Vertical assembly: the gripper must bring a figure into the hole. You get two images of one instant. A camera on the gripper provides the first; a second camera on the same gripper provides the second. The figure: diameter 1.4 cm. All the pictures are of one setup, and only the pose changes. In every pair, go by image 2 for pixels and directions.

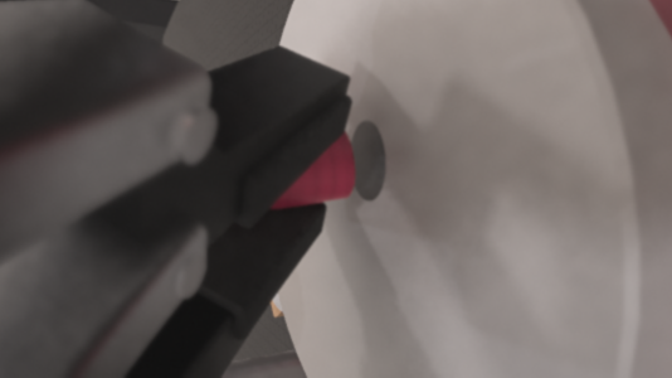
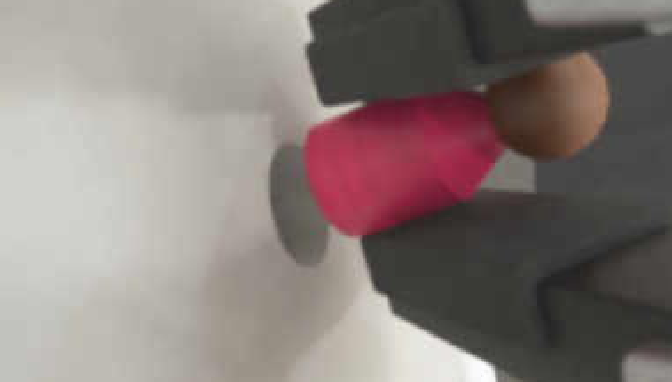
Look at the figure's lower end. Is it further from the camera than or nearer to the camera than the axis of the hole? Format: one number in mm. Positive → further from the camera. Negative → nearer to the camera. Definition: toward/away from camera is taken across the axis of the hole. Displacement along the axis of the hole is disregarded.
2
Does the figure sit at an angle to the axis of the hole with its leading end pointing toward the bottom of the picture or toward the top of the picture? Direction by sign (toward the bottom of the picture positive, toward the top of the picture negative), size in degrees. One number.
8
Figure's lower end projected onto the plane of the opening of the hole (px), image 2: [305, 188]

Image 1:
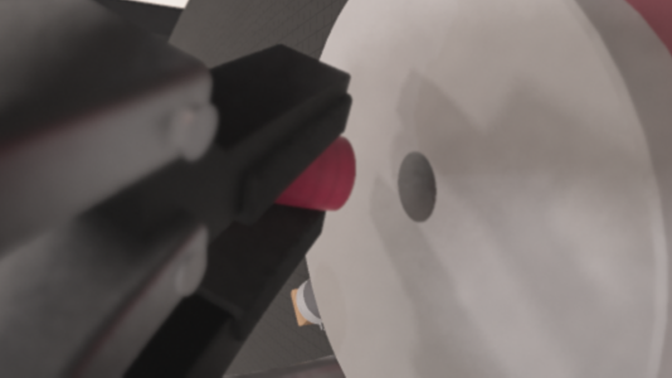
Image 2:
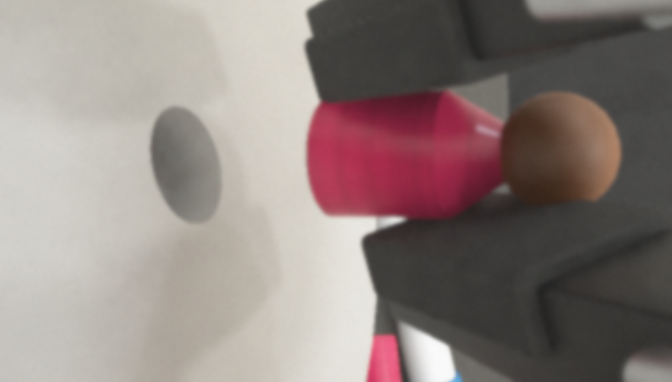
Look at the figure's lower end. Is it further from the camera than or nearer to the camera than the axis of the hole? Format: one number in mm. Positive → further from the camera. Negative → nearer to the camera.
1
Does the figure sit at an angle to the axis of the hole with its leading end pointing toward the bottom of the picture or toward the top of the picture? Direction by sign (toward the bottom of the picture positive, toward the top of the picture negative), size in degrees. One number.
-11
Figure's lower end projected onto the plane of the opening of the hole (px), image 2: [200, 186]

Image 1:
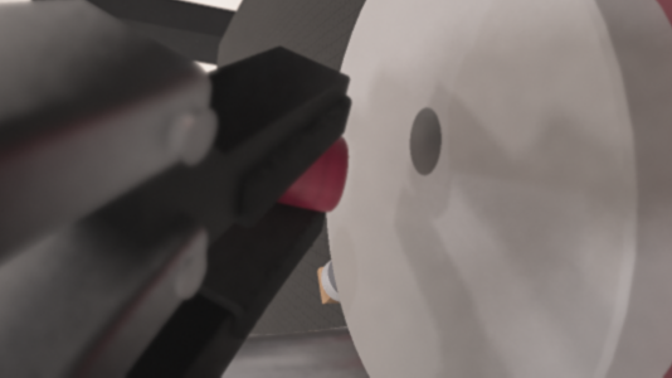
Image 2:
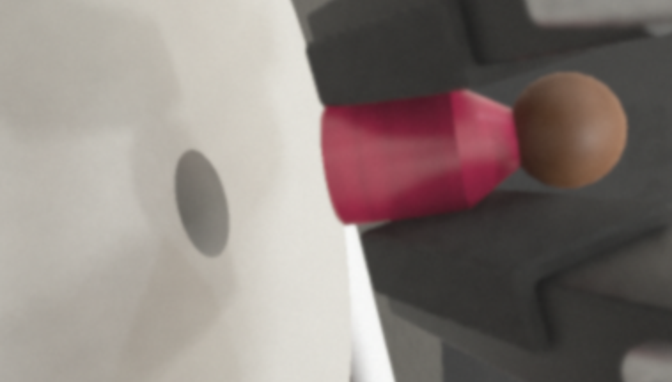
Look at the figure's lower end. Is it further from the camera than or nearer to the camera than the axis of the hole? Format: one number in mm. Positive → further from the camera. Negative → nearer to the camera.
-11
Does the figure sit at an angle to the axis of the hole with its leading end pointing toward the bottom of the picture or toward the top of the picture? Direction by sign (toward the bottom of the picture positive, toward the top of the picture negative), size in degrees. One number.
-5
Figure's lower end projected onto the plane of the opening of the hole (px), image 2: [162, 208]
